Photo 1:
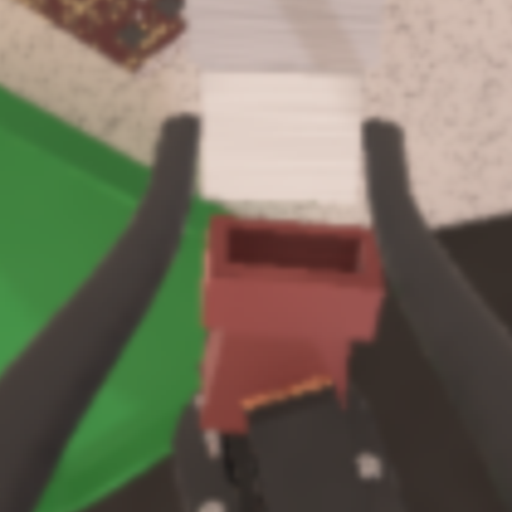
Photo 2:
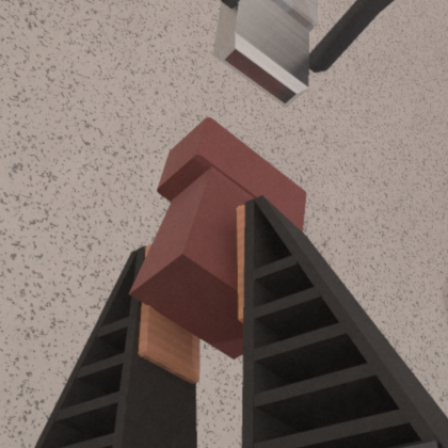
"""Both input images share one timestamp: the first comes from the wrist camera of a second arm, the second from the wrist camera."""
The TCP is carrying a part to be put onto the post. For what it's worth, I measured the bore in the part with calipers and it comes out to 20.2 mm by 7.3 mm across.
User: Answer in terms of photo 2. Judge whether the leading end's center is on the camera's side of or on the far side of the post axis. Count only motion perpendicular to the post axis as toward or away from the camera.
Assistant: far side

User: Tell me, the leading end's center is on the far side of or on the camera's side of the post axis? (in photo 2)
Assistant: far side

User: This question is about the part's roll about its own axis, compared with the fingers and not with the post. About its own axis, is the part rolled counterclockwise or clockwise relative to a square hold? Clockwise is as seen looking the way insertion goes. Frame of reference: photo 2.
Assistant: counterclockwise

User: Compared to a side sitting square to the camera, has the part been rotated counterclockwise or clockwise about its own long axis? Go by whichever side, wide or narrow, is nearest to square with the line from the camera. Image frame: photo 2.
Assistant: clockwise

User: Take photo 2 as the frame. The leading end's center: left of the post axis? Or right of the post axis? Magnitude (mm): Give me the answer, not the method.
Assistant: 3 mm left

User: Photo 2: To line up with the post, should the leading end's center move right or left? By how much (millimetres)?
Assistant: 3 mm right

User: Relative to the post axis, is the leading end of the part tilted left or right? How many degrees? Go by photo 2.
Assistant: 4 degrees right

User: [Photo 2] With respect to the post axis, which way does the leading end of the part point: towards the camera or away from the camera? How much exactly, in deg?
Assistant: 3 degrees away
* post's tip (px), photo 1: (279, 190)
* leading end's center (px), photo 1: (295, 249)
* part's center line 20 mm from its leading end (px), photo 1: (280, 339)
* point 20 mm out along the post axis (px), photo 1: (277, 292)
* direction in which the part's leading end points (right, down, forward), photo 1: [0.10, -0.78, -0.61]
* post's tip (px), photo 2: (261, 77)
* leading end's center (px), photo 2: (238, 172)
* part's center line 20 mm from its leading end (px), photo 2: (223, 246)
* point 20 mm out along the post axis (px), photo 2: (256, 142)
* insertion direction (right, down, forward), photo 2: [0.09, -0.75, 0.66]
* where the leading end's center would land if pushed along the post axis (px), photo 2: (244, 107)
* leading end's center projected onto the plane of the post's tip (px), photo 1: (299, 149)

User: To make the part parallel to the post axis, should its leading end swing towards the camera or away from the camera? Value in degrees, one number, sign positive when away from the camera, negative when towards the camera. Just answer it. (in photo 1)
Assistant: 0
